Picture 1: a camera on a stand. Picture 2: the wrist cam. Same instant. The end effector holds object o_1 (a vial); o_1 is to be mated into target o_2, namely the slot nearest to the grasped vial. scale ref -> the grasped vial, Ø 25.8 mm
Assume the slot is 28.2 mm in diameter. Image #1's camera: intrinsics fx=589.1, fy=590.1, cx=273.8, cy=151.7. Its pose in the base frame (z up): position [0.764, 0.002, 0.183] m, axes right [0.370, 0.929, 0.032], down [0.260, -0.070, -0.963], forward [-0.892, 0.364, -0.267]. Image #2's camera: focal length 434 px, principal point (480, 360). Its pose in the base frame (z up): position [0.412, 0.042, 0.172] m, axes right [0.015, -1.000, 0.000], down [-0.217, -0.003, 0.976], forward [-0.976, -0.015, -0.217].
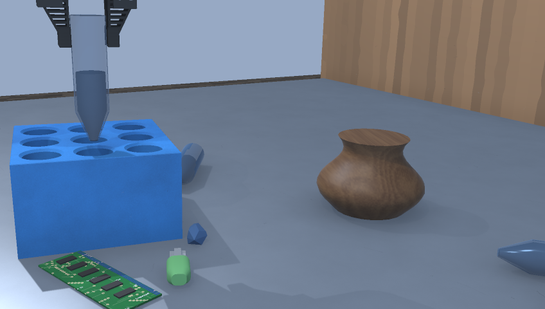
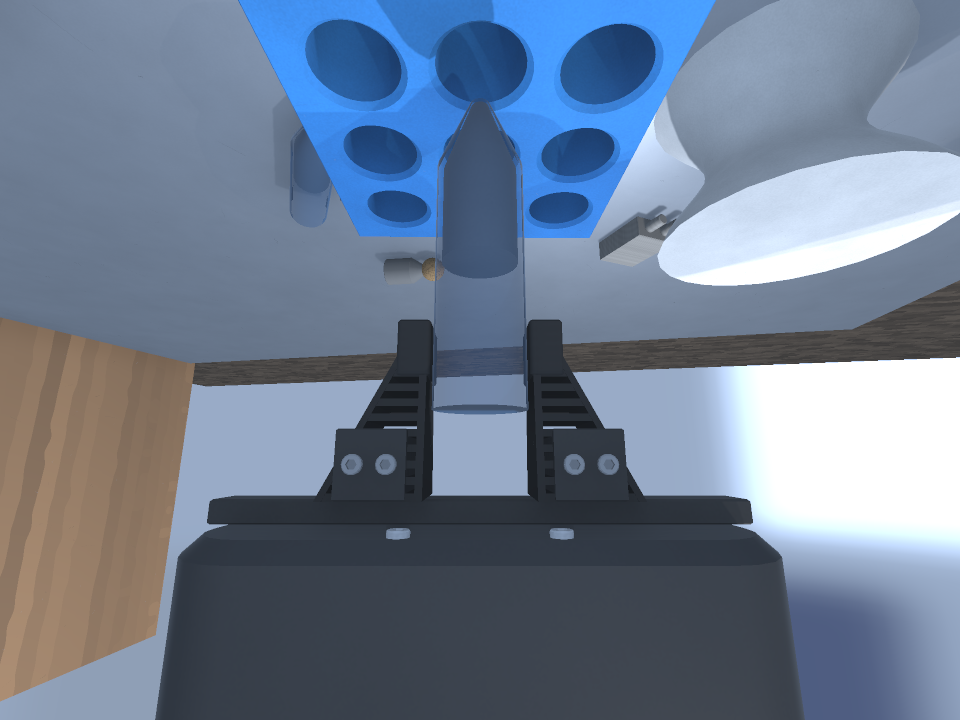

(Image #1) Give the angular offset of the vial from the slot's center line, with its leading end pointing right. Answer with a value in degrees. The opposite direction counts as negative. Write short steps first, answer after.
Leading end at (93, 140)
50 mm back along its center line: (90, 76)
If it were straight, that would be at (90, 76)
The difference has a component of 0.0 px left
At about 1.37 px/mm, that's 0.0 / 1.37 = 0.0 mm
Its tail end leans asin(0.0 / 50) = 0° that way
=> 0

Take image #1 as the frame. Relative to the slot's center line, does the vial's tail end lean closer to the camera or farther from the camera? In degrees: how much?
0°

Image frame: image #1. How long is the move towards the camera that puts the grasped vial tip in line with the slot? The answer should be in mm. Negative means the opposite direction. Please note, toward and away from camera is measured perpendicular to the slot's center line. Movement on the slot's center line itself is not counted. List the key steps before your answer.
Image #1: leading end at (93, 140), slot at (94, 150)
Image #2: leading end at (480, 106), slot at (481, 71)
Let g be the gap along the axis, d the offset away from image #1's camera, and s the offset to the right in image #1
s ≈ -0.2 mm
In image #1 it looks 8.0 mm out along the axis: 0.96 g + 0.26 d = 8.0
In image #2 it looks 9.0 mm out along the axis: 0.69 g + 0.72 d - 0.07 s = 9.0
Solving: g = 6.7 mm, d = 6.1 mm
=> 6.1
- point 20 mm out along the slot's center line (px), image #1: (93, 125)
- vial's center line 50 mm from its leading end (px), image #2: (480, 252)
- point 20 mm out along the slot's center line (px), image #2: (481, 128)
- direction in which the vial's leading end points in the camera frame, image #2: [0.00, -0.98, 0.22]
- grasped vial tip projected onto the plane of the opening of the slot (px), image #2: (480, 88)
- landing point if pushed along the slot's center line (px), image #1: (94, 148)

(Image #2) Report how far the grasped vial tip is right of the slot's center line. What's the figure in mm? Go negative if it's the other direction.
-0.4

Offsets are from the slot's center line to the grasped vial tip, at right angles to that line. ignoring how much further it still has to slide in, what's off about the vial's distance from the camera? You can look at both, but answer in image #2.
it's too far

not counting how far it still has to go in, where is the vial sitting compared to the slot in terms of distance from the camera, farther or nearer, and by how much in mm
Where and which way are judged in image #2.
farther, 6.1 mm
